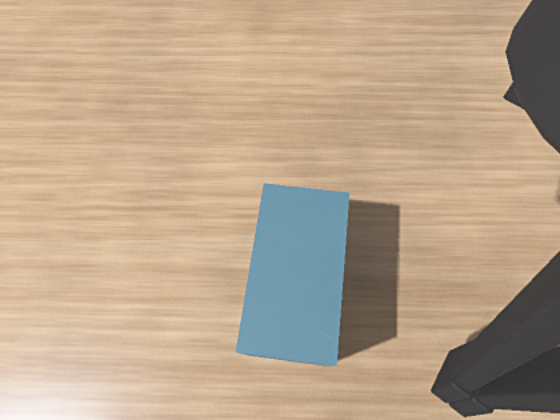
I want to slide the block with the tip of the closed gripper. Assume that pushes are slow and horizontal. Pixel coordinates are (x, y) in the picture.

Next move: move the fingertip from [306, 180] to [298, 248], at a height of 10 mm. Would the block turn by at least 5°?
No
